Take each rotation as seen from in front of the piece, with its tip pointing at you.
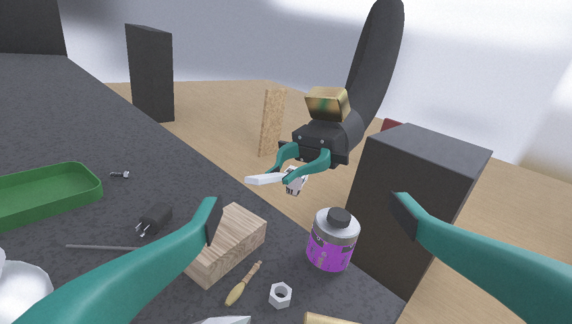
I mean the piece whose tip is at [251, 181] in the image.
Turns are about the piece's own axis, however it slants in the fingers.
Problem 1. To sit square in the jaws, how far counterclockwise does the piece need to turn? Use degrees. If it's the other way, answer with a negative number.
-7
